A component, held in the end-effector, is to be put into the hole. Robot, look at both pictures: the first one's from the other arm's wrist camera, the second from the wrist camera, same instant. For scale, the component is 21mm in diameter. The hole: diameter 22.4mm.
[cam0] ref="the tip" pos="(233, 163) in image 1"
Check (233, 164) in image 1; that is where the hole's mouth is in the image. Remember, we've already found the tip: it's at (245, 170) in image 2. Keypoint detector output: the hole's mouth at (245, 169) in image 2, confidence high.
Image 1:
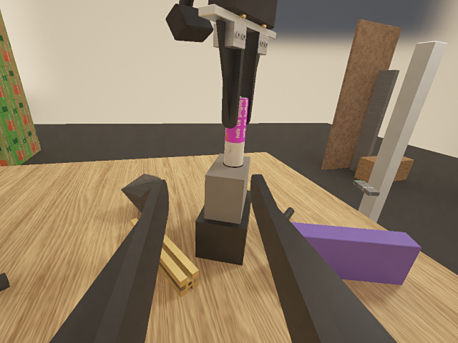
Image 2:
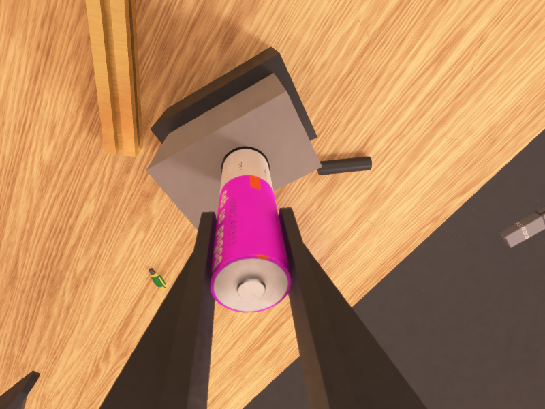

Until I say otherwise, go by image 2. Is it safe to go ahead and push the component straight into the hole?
Yes. It's lined up and straight, so push it straight in.
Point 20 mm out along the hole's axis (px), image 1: (234, 146)
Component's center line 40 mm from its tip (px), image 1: (235, 127)
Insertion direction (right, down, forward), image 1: [-0.06, 0.92, 0.39]
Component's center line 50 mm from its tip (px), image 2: (249, 238)
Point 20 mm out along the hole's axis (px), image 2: (246, 190)
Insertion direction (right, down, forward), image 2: [-0.10, -0.52, 0.85]
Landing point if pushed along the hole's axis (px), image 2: (245, 169)
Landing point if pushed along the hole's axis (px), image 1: (233, 164)
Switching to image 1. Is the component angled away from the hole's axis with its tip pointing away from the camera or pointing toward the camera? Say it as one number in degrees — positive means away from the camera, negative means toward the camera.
0
